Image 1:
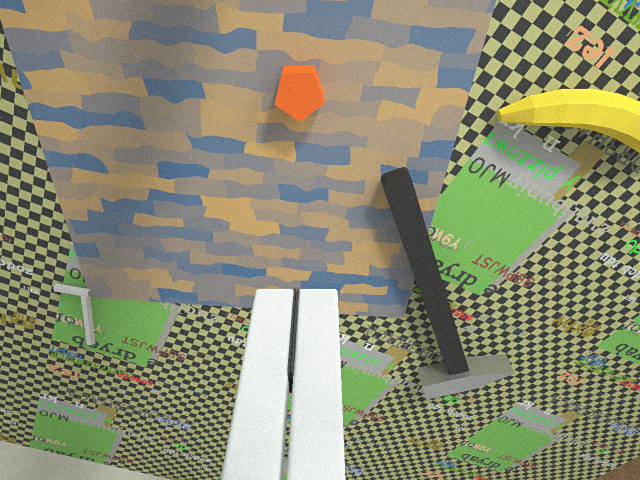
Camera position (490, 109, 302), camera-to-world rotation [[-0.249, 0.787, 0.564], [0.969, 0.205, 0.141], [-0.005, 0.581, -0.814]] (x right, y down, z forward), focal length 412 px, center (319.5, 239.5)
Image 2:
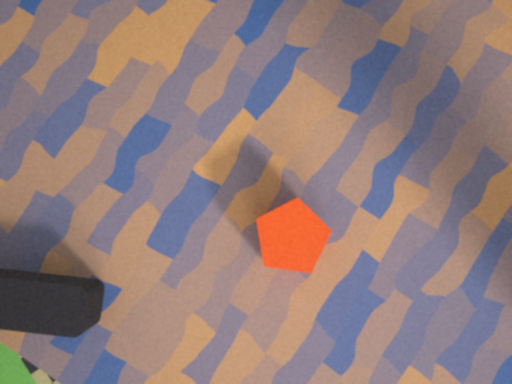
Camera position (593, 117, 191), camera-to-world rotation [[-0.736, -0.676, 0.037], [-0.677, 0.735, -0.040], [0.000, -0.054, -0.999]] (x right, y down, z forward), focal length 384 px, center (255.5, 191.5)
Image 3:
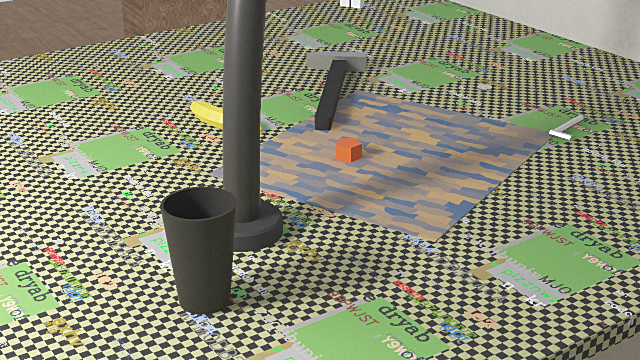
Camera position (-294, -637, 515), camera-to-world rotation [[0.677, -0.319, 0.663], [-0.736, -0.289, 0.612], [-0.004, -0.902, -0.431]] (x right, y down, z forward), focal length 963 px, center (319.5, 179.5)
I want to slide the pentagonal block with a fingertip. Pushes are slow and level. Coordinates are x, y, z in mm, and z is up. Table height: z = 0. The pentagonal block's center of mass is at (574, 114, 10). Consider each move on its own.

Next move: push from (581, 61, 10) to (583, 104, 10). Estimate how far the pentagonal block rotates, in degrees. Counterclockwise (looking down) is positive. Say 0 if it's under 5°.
33

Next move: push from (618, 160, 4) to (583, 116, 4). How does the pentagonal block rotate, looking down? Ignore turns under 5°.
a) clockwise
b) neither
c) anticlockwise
a

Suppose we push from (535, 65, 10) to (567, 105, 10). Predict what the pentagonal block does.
It slides along with almost no turn.

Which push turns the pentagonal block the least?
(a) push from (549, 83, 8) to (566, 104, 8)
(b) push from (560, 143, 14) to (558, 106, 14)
(a)

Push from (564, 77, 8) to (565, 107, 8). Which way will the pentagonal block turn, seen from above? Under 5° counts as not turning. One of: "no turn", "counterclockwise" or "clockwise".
clockwise
